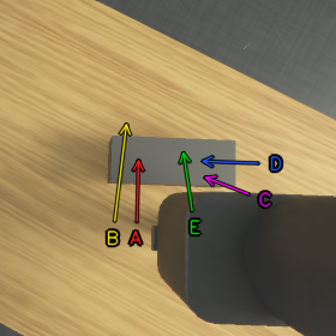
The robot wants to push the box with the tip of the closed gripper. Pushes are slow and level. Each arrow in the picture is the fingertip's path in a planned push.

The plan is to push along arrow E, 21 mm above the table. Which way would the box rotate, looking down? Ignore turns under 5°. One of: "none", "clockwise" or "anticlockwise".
anticlockwise

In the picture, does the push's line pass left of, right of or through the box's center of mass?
Right of it

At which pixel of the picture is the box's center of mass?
(167, 163)

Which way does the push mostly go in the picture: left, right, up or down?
up

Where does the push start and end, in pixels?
From (192, 210) to (183, 152)
